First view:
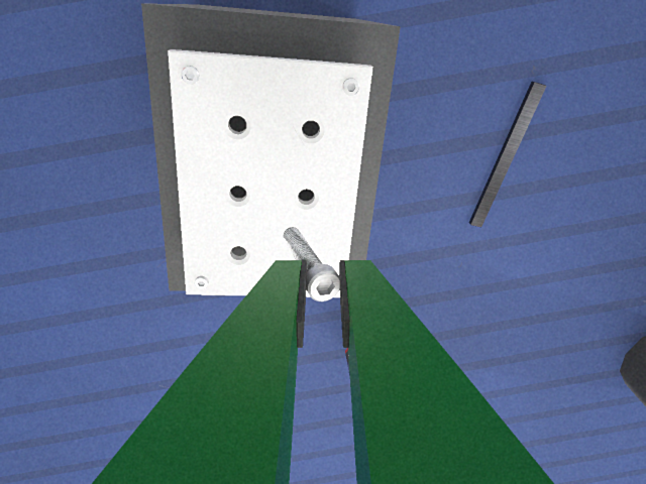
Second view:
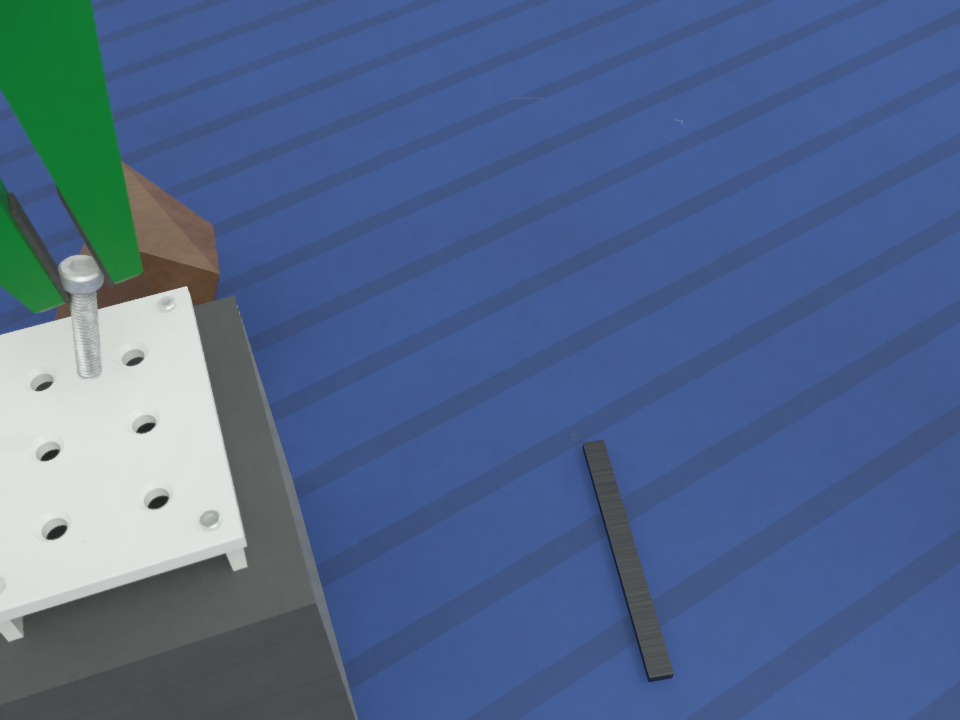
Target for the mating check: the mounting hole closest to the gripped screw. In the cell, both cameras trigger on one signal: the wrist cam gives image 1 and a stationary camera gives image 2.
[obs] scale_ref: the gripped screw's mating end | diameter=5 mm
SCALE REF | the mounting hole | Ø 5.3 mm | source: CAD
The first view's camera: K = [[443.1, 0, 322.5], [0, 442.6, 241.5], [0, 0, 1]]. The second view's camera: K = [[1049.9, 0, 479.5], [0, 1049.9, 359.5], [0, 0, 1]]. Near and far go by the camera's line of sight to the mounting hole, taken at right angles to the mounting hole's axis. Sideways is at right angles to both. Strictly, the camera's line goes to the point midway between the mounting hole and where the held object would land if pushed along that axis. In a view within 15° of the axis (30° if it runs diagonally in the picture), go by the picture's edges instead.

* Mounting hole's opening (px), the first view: (306, 198)
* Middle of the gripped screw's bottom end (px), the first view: (291, 234)
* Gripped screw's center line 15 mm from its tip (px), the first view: (308, 260)
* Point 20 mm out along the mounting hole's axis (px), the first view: (310, 226)
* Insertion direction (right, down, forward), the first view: [-0.08, -0.47, 0.88]
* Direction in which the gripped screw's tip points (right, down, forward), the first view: [-0.33, -0.43, 0.84]
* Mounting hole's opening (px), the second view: (142, 420)
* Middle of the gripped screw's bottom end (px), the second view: (89, 372)
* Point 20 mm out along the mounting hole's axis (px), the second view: (114, 361)
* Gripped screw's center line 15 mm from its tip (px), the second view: (84, 316)
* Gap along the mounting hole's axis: 20.9 mm
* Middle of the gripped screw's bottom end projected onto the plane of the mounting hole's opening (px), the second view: (120, 434)
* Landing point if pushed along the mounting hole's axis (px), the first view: (290, 203)

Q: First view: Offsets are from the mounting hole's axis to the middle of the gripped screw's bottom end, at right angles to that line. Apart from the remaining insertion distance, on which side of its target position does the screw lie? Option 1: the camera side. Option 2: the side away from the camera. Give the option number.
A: 2

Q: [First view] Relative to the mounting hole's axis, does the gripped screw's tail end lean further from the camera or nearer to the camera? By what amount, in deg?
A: 0°

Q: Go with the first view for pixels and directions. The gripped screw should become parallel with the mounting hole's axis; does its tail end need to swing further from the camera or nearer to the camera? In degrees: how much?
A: 0°

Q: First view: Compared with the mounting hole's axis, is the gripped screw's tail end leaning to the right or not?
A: Yes

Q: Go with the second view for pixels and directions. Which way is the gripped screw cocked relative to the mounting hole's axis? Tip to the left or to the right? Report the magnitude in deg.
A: Left, 15°

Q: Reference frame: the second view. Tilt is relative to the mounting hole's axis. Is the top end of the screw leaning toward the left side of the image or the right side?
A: Right side
